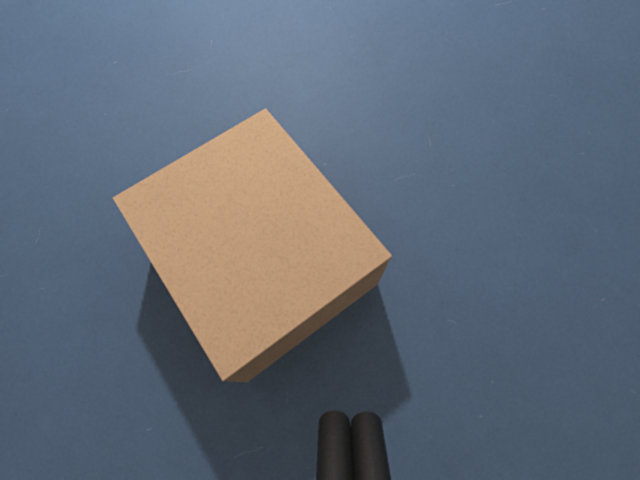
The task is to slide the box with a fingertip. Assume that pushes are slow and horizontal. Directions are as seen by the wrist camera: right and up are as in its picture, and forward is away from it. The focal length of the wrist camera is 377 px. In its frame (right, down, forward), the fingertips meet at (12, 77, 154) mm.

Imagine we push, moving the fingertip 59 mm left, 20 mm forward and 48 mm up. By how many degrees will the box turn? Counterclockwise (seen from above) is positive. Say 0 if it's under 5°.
-25
